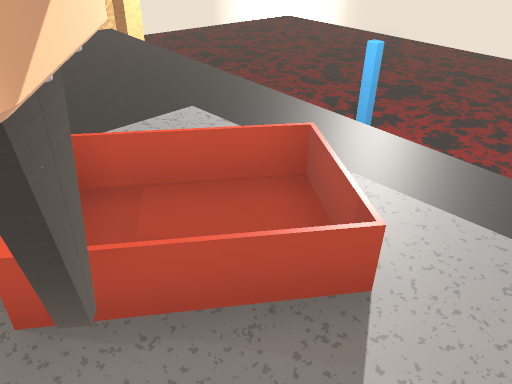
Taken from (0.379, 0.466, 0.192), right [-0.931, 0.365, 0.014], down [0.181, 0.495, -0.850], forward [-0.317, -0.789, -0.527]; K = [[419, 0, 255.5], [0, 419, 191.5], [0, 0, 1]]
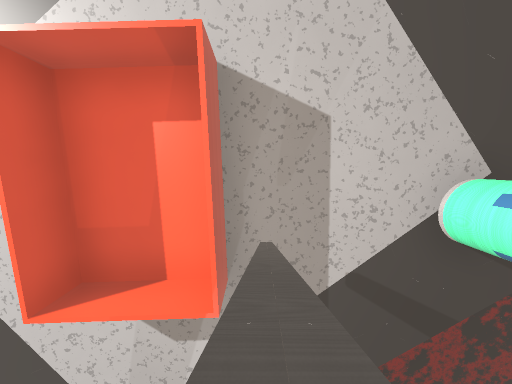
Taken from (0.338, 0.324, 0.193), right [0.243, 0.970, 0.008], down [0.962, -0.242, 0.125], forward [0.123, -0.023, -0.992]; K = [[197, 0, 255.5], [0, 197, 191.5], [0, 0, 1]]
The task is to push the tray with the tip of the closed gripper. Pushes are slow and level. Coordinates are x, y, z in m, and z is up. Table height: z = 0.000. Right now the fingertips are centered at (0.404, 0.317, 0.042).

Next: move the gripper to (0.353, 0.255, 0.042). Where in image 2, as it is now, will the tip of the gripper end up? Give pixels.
(172, 207)

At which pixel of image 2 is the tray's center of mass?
(134, 181)

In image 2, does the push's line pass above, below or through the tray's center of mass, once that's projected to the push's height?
Through it

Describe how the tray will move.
It slides along with almost no turn.

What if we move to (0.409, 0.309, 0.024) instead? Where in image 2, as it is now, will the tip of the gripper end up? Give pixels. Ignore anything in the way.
(258, 248)
